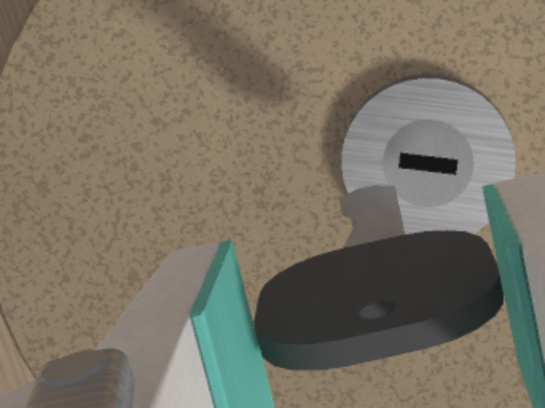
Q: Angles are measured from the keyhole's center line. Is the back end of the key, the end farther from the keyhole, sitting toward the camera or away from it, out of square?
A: Toward the camera
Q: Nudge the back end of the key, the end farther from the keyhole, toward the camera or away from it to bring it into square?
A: Away from it
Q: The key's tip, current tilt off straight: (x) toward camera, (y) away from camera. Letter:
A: y
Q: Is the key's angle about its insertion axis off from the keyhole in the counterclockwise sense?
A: Yes.
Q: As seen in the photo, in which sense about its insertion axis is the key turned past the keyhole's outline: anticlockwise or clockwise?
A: anticlockwise
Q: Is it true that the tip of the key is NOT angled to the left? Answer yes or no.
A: no
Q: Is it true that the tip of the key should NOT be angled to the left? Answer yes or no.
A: yes
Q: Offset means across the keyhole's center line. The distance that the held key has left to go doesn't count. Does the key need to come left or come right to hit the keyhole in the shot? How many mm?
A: Right, 9 mm
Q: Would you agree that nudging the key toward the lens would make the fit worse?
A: No
